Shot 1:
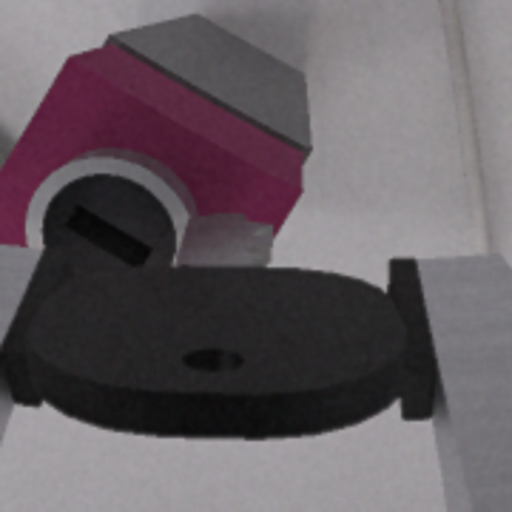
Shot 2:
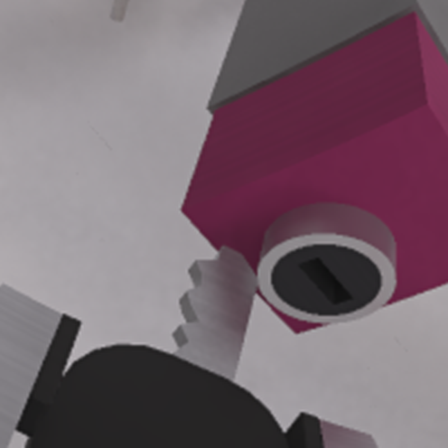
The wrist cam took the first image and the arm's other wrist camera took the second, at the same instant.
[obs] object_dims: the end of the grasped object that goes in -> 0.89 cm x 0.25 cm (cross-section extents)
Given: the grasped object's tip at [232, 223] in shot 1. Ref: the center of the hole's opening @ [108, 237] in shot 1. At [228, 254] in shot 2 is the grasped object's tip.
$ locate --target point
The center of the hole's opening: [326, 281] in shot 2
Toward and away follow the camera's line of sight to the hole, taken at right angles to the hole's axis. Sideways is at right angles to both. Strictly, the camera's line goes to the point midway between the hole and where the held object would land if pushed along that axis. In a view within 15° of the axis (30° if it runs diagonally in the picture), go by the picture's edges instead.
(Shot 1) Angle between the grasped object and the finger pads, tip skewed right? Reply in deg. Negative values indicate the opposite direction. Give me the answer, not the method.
-2

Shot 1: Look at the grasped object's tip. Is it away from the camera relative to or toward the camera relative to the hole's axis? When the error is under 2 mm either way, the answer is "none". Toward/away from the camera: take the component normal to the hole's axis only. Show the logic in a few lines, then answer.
Shot 1: tip at [232, 223], hole at [108, 237]
Shot 2: tip at [228, 254], hole at [326, 281]
Let g be the gap along the axis, d the offset away from shot 1's camera, and s the offset to the right in shot 1
s ≈ 10.9 mm
In shot 1 it looks -9.1 mm out along the axis: 0.33 g + 0.93 d - 0.15 s = -9.1
In shot 2 it looks -2.5 mm out along the axis: 0.74 g - 0.39 d - 0.54 s = -2.5
Solving: g = 0.3 mm, d = -8.1 mm
=> Toward

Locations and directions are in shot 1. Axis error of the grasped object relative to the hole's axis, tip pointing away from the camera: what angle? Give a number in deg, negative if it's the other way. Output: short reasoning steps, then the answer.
If it were straight, the grasped object would be seen about 15° from end-on
It's seen about 16° from end-on
Its tail end leans 16 - 15 = 1° away from the camera, so its tip points toward the camera
=> -1

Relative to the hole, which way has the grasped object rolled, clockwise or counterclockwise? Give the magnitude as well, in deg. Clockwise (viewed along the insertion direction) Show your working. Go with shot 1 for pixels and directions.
Across its tip, its midline runs from [219, 223] to [245, 223]
Matched to the hole, that would run from [221, 218] to [243, 229]
So it's rolled about 30° counterclockwise
=> 30° counterclockwise

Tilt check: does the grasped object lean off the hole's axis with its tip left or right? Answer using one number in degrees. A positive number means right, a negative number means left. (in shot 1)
-2

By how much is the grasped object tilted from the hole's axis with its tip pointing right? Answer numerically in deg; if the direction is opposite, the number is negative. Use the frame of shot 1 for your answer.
-2
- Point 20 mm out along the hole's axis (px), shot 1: [64, 292]
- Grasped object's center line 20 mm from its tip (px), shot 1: [225, 283]
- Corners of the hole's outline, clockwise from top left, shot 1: [77, 203], [154, 248], [140, 271], [63, 225]
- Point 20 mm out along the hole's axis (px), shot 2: [313, 404]
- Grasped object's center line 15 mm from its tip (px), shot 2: [203, 338]
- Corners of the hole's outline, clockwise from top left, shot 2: [297, 264], [318, 256], [353, 298], [333, 305]
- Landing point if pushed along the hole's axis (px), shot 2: [228, 253]
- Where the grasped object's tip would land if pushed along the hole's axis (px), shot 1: [232, 223]

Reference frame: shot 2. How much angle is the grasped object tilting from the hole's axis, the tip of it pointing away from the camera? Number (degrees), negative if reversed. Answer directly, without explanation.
2
